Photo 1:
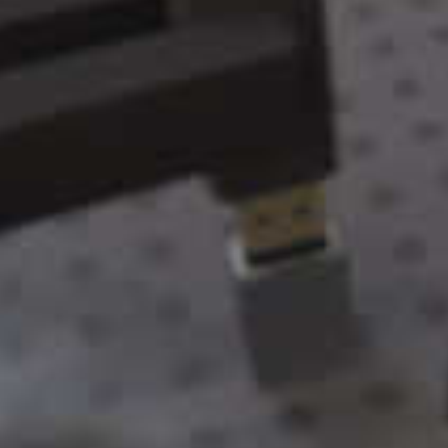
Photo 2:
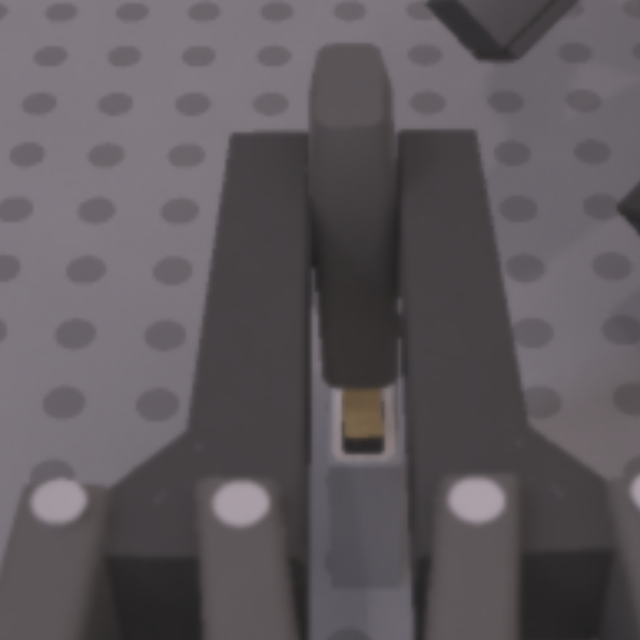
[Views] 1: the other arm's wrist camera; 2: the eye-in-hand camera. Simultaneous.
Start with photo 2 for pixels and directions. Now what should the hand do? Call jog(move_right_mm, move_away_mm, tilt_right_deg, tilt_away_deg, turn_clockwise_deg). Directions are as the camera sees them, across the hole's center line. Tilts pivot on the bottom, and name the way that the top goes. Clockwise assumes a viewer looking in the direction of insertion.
jog(0.0, 0.2, 1, 1, 0)

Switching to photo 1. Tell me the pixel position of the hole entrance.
(285,246)

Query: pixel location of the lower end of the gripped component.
(282,233)

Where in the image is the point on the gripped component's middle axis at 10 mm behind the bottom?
(274,182)

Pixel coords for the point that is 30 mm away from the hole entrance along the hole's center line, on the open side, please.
(266,86)

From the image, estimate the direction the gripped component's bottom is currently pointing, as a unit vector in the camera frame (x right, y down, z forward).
[0.05, 0.67, 0.74]

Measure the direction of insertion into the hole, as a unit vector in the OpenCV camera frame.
[0.03, 0.66, 0.75]

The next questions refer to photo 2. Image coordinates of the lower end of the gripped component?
(363,399)

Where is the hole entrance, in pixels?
(363,414)

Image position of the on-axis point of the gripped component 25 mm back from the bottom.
(356,258)

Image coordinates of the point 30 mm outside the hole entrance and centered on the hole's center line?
(361,241)

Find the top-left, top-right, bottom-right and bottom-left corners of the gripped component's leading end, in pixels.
(344,363), (380,362), (382,437), (344,438)

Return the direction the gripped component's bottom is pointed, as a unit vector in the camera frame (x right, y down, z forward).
[0.02, 0.82, 0.57]

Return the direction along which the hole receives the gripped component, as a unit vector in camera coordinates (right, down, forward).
[0.00, 0.83, 0.55]

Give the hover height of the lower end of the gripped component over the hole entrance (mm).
3

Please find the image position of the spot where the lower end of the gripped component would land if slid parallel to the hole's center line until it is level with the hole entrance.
(363,415)

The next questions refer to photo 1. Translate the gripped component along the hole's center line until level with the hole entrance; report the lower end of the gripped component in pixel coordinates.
(284,247)

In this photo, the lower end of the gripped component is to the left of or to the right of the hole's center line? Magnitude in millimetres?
0 mm
